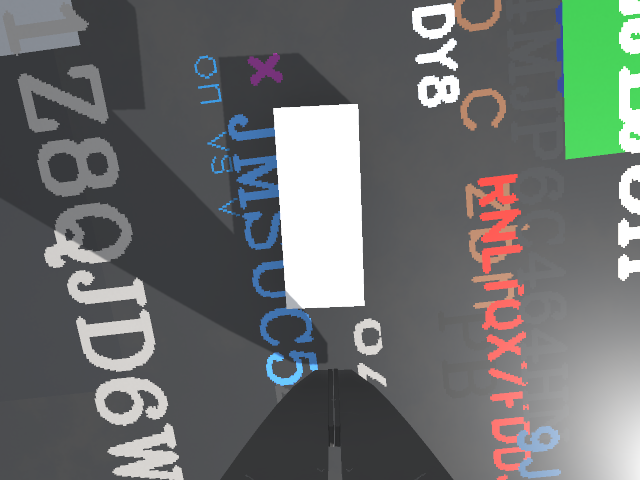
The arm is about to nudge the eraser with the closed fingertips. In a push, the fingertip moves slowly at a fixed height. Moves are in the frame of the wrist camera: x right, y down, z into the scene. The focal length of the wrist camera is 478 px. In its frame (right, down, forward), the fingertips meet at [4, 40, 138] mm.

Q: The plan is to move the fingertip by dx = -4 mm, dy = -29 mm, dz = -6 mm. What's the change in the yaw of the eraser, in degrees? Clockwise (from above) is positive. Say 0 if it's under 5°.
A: 0

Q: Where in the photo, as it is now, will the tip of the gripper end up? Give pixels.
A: [319, 278]
